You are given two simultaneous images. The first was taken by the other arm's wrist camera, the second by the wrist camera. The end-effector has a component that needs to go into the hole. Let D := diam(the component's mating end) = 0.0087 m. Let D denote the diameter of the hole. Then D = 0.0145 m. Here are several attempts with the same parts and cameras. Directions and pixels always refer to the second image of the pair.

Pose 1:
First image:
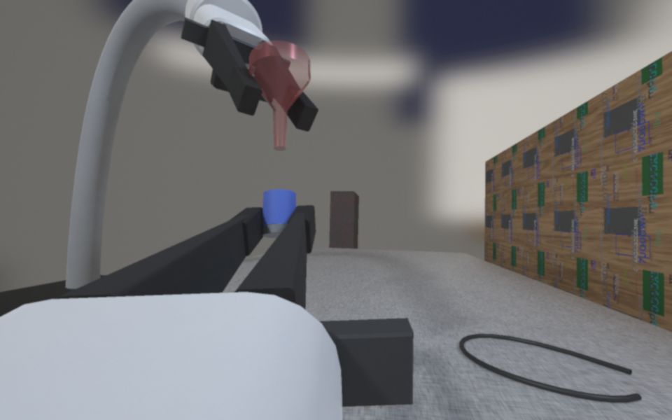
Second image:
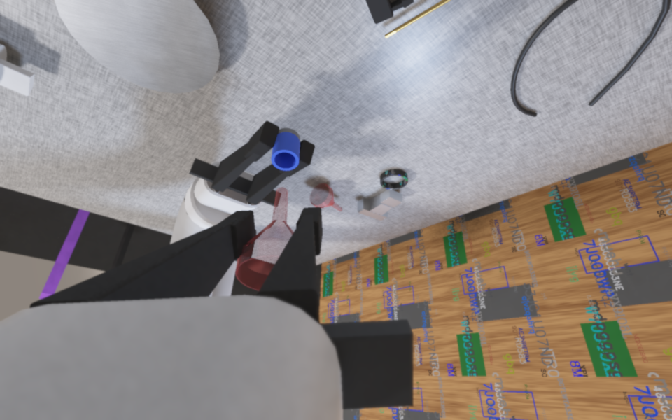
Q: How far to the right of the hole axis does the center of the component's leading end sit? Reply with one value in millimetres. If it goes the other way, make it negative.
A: 0.0
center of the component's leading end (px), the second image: [282, 190]
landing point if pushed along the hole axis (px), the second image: [285, 160]
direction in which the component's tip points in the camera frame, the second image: [-0.04, -0.77, 0.64]

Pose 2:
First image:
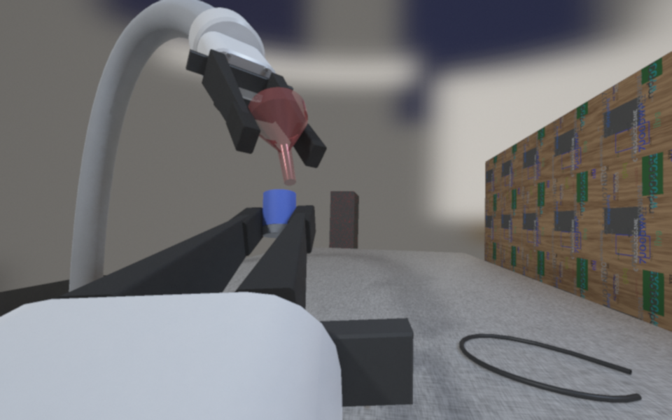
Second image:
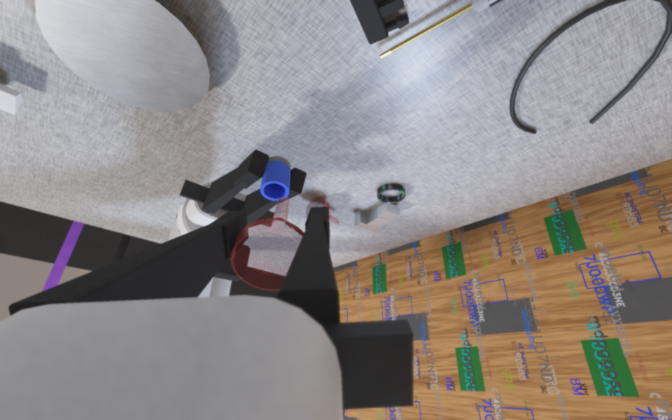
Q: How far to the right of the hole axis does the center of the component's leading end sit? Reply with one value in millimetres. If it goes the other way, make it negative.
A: 6.4
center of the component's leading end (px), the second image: [284, 200]
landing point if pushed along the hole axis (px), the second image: [284, 191]
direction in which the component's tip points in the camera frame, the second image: [-0.03, -0.54, 0.84]

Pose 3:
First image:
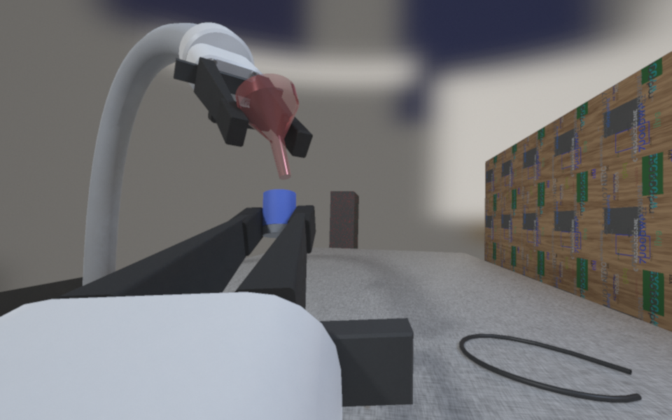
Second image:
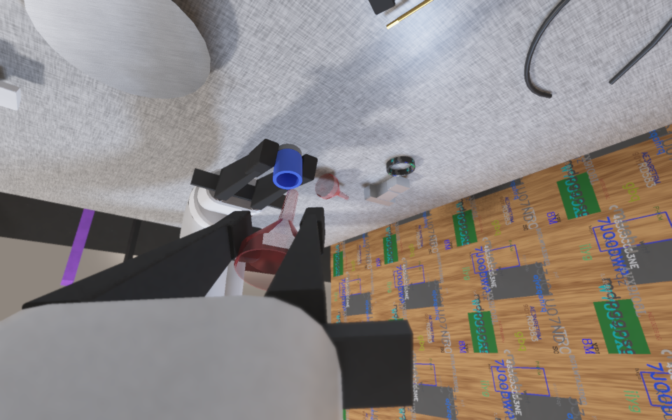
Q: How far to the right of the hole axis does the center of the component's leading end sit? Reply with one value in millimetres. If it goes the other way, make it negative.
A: 3.5
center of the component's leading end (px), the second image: [293, 193]
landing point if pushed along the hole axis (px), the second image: [293, 179]
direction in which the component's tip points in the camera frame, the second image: [0.08, -0.71, 0.70]

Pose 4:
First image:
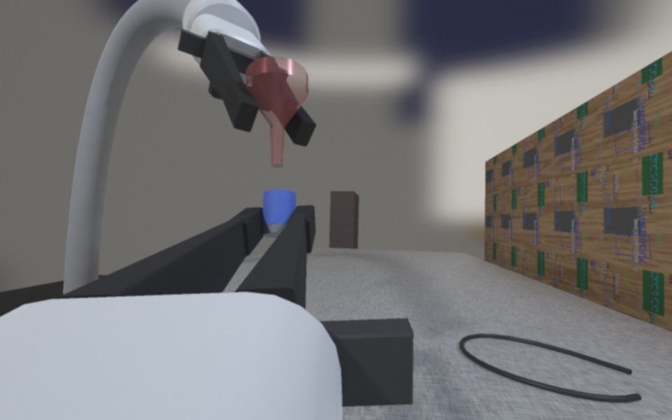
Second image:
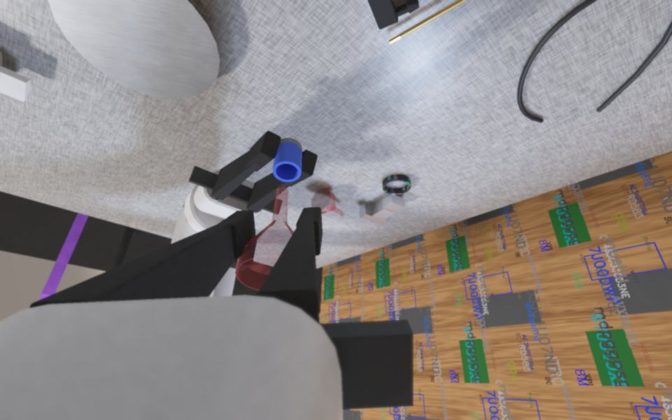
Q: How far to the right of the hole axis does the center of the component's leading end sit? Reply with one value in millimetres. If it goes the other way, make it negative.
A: -1.6
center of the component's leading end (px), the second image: [282, 190]
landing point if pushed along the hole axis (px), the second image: [284, 171]
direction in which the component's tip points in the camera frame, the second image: [-0.03, -0.77, 0.64]

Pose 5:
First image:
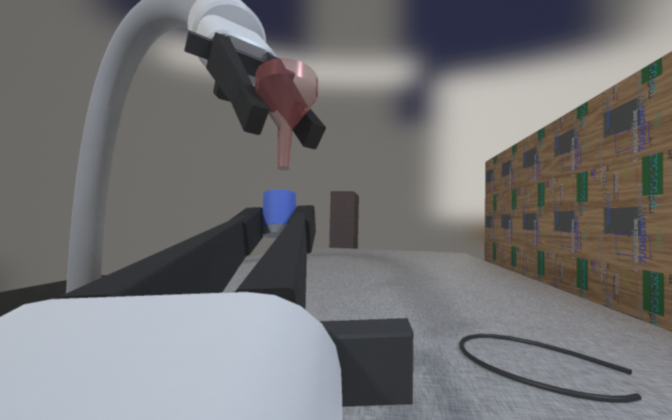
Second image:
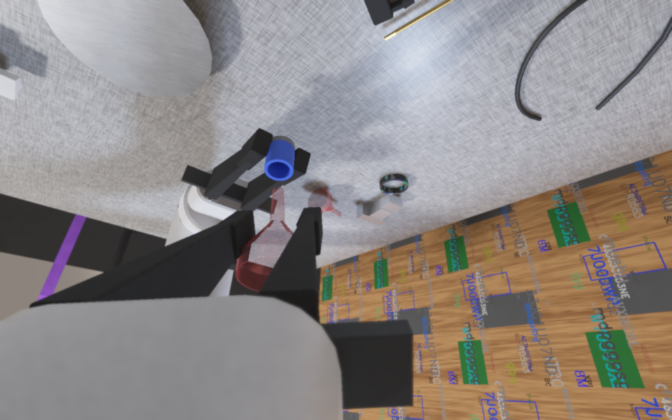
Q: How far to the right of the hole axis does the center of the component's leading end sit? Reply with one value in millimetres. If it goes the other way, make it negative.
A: 1.2
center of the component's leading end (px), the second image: [278, 191]
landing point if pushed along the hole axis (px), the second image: [280, 174]
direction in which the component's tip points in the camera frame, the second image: [-0.08, -0.76, 0.64]
